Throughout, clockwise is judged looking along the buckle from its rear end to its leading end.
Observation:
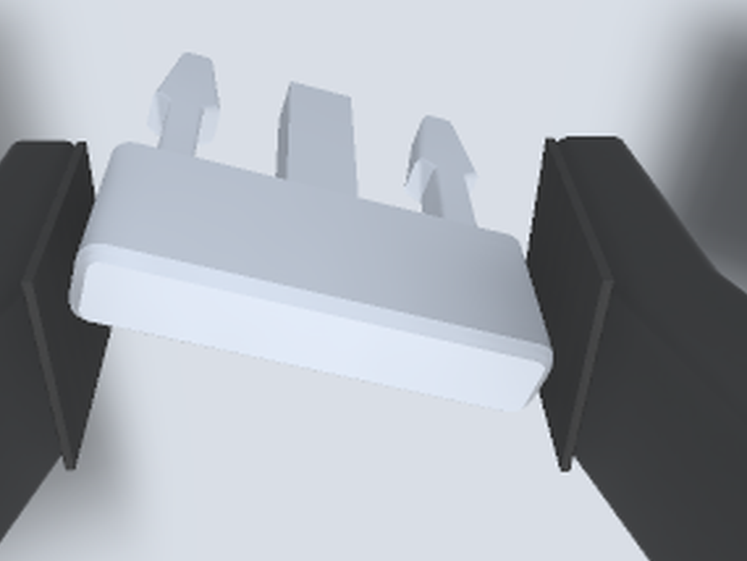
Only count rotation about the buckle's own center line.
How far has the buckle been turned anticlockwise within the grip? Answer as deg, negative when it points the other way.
-17

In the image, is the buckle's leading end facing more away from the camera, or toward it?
Away
